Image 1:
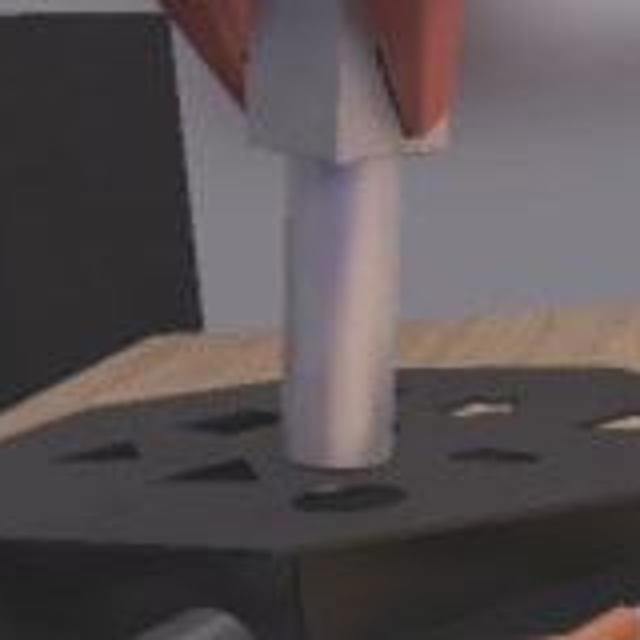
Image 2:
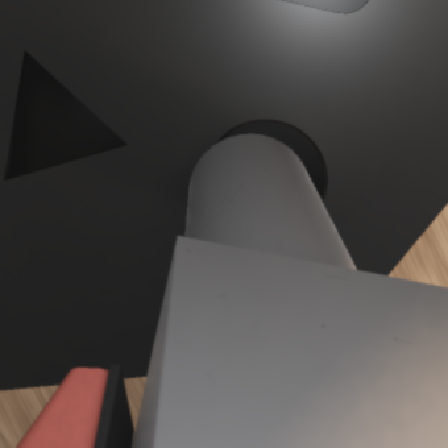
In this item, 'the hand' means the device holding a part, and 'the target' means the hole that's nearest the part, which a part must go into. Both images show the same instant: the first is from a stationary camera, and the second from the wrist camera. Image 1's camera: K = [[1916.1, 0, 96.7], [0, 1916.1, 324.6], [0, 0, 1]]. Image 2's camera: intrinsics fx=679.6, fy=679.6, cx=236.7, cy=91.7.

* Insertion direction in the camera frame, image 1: [0.12, 0.99, 0.12]

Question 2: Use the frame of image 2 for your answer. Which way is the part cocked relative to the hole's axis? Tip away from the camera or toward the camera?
Away

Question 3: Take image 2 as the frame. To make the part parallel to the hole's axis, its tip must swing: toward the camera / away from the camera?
Toward
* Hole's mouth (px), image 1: (349, 497)

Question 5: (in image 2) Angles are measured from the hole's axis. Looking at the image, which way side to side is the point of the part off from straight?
Left
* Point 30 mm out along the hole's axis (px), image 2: (255, 219)
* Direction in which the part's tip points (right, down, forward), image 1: [0.00, 0.97, 0.24]
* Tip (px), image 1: (335, 458)
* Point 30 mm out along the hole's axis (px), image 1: (337, 385)
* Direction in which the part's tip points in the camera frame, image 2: [-0.04, -0.17, 0.98]
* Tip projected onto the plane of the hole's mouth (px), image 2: (252, 178)
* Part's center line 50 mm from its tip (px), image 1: (341, 272)
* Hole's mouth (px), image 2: (266, 179)
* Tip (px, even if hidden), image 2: (248, 190)
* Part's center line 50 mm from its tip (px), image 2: (266, 280)
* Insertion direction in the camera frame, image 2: [0.12, -0.17, 0.98]
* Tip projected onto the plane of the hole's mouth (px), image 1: (338, 496)

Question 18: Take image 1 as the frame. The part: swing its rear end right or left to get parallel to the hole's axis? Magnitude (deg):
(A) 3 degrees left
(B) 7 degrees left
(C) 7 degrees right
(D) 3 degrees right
B

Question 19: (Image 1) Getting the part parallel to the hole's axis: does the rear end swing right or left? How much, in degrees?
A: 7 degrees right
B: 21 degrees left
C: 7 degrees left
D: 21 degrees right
C
